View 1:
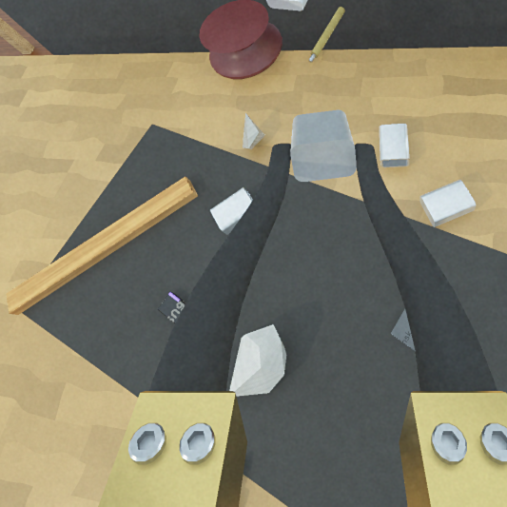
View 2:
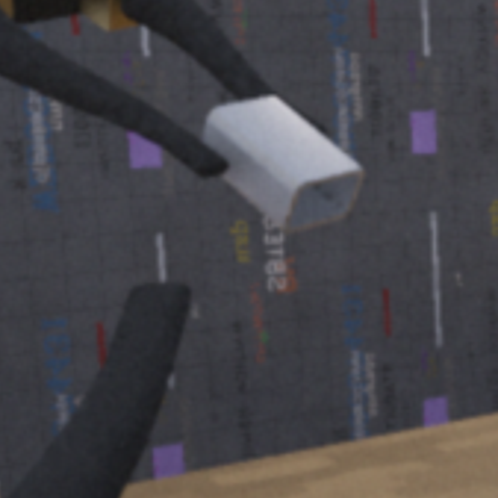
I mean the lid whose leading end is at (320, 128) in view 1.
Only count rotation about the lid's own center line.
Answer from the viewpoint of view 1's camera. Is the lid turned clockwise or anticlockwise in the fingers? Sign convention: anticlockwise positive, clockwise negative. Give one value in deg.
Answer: 7
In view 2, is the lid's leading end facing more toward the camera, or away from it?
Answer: Toward
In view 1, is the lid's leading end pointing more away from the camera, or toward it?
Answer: Away
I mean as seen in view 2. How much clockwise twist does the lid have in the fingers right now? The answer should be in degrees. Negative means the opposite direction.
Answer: 7
